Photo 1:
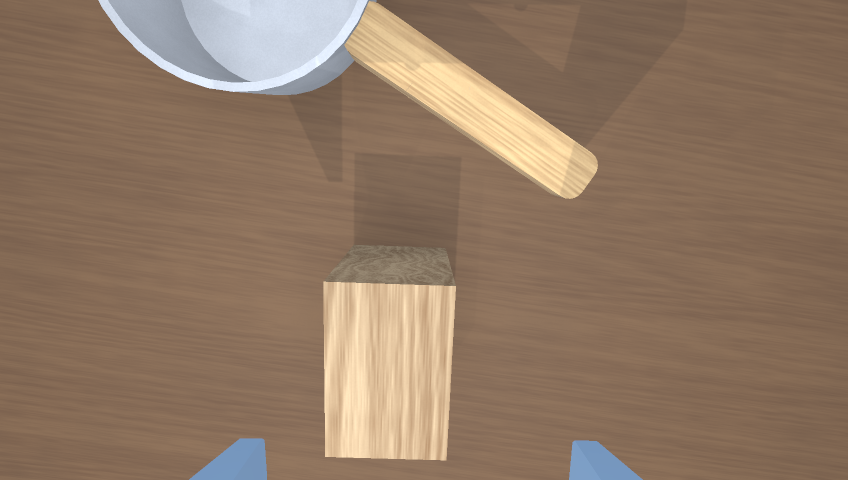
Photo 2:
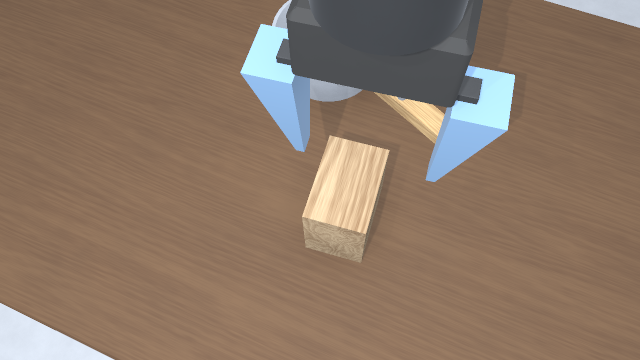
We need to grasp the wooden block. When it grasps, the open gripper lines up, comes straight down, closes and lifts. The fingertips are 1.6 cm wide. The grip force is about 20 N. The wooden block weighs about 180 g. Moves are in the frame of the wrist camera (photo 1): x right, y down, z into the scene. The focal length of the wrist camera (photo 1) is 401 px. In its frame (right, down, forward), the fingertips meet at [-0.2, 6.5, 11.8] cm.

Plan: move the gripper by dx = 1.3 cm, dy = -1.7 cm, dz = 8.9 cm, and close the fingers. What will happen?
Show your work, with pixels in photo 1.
Open fingertips: [359, 331] and [533, 332]
Their height above the table: 2.9 cm
Way in: a finger hits the wooden block at [344, 387].
Answer: A finger hits the wooden block on the way in.
